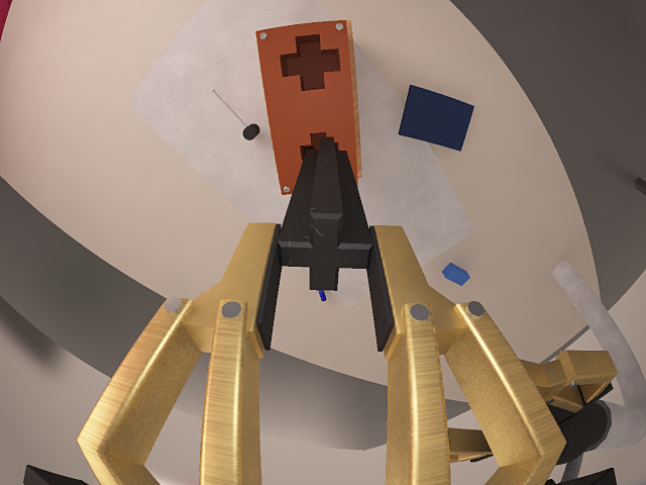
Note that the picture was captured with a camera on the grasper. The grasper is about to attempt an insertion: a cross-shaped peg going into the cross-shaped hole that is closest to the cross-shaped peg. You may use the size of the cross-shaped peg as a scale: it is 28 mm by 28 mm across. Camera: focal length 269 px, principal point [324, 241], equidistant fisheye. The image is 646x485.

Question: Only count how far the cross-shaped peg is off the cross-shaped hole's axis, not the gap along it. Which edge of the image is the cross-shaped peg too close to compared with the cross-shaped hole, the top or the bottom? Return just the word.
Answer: top
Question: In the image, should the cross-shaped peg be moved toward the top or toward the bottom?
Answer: Bottom
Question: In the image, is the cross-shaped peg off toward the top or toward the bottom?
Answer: Top
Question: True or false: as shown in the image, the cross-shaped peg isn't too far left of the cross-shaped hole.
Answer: True
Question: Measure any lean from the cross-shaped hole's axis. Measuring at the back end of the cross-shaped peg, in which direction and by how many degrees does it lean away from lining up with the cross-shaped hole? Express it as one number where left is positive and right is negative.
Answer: +1.7°
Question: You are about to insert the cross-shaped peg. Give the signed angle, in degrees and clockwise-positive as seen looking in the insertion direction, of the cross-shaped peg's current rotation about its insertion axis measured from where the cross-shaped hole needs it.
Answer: +7.2°
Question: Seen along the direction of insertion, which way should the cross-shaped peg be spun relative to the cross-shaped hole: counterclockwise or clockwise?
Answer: It should be spun counterclockwise.
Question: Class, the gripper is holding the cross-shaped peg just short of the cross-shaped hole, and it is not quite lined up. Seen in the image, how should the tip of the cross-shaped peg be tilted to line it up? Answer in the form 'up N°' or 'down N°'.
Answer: up 2.7°
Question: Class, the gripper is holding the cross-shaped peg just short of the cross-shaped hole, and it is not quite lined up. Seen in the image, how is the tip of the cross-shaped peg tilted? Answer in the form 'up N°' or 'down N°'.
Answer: down 2.7°
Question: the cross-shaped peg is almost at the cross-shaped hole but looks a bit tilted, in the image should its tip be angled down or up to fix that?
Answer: its tip should be angled up.
